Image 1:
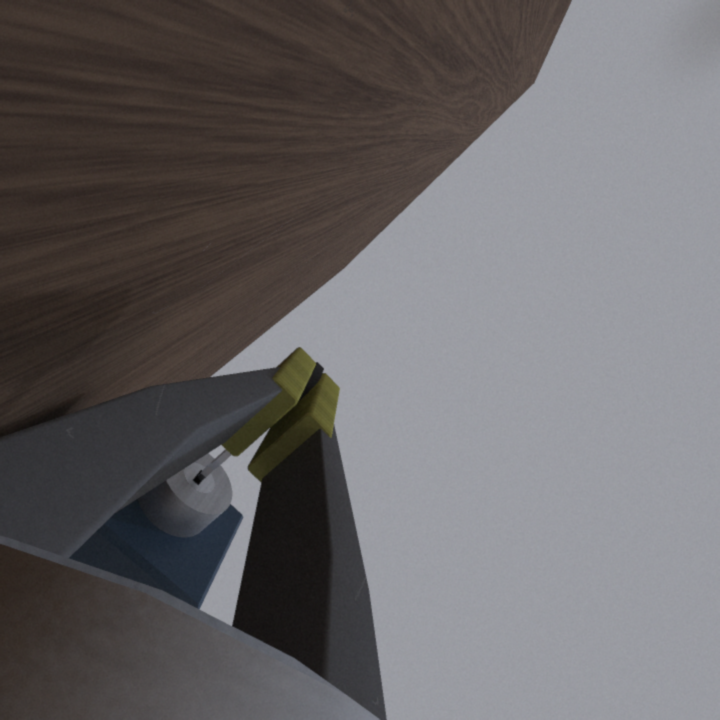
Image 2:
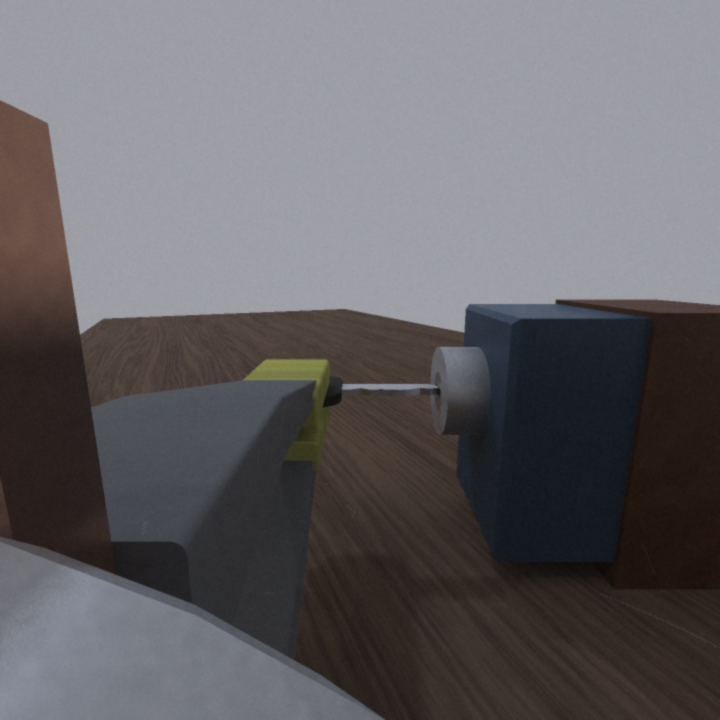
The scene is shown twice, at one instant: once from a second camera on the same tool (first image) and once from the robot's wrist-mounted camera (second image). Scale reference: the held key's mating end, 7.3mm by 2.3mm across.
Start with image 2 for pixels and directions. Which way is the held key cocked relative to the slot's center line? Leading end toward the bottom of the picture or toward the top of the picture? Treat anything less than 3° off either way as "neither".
neither
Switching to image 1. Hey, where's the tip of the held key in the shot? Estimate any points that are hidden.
(200, 477)
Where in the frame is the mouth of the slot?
(199, 477)
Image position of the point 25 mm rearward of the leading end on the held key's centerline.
(248, 434)
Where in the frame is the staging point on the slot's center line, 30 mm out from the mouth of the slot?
(257, 425)
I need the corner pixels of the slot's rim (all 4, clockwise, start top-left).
(200, 469), (206, 474), (198, 485), (192, 480)
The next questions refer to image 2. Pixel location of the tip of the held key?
(437, 390)
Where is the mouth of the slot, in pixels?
(438, 390)
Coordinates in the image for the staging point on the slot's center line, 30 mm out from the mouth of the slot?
(351, 390)
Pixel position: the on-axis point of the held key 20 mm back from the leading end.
(380, 390)
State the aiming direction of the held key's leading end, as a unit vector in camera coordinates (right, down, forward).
[1.00, 0.00, 0.00]
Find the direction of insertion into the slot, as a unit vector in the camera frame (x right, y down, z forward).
[1.00, 0.00, 0.00]
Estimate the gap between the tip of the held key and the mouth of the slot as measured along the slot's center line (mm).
0.2
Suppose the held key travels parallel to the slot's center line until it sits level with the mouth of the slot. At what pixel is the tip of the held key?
(438, 390)
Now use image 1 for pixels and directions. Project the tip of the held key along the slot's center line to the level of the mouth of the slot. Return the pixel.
(200, 477)
